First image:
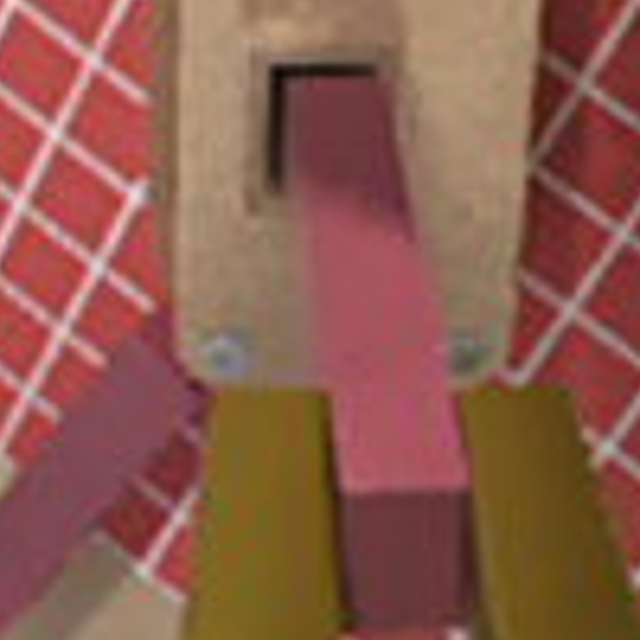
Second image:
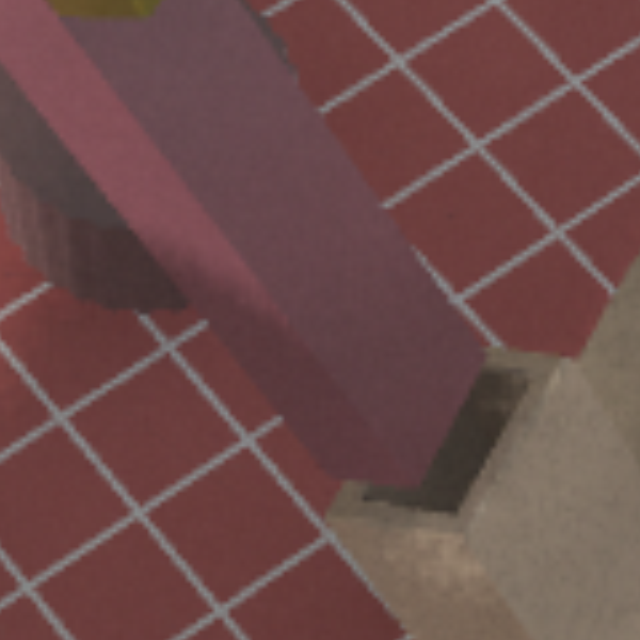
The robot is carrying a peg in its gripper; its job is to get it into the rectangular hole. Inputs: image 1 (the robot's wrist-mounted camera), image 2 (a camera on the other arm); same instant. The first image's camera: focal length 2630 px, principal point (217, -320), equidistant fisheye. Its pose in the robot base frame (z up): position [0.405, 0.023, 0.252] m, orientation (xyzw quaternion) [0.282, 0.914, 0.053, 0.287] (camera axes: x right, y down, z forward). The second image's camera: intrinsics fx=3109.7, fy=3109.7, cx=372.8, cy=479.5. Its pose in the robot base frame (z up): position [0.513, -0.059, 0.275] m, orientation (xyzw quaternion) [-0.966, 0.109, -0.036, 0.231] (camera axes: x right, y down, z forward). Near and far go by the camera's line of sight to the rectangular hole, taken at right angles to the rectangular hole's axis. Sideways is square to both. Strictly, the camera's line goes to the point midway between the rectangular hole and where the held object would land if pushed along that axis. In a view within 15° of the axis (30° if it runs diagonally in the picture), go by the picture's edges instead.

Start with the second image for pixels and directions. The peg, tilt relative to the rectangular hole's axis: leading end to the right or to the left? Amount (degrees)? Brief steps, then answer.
Leading end at (410, 419)
30 mm back along its center line: (215, 158)
If it were straight, that would be at (227, 151)
The difference has a component of 13.1 px to the left
At about 14.46 px/mm, that's 13.1 / 14.46 = 0.9 mm
Its rear end leans asin(0.9 / 30) = 2° that way, so its leading end points to the right
=> right, 2°
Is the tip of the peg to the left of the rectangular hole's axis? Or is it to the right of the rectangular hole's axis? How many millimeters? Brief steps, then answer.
Leading end at (410, 419), rectangular hole at (444, 434)
Gap along the axis ≈ 3.0 mm
Pushed straight in, it lands at (427, 443)
Its miss has a component of 19.8 px to the left
Scale that way ≈ 13.13 px/mm
Offset = 19.8 / 13.13 = 1.5 mm
=> left, 1.5 mm
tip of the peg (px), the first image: (333, 138)
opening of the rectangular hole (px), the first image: (318, 133)
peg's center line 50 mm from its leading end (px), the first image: (384, 452)
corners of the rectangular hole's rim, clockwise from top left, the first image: (269, 66), (373, 67), (365, 197), (265, 196)
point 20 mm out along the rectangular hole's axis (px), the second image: (329, 264)
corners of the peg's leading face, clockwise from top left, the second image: (402, 349), (490, 358), (419, 492), (330, 480)
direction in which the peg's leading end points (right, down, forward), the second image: [0.46, 0.59, 0.67]
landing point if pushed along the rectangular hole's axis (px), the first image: (331, 122)
